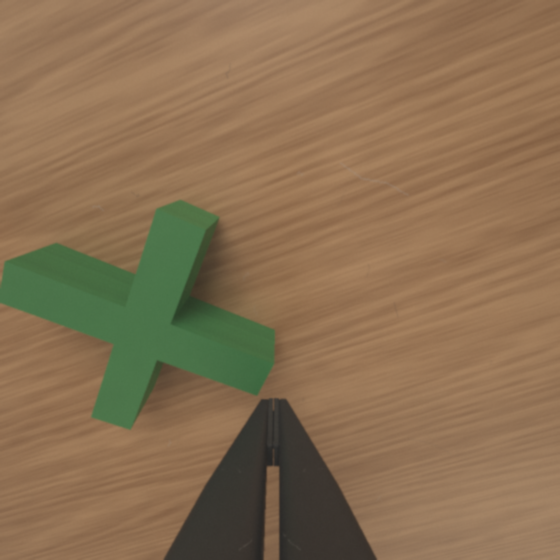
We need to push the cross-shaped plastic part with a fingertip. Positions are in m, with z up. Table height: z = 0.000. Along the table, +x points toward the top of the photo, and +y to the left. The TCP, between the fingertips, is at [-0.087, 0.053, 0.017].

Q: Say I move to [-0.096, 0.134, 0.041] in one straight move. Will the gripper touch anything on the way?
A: No.

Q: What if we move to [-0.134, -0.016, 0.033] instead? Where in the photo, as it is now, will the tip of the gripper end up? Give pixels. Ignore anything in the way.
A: [455, 534]

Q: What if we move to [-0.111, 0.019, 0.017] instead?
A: [359, 454]

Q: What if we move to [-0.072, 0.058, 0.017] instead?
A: [259, 373]

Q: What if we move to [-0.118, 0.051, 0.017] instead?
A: [280, 466]
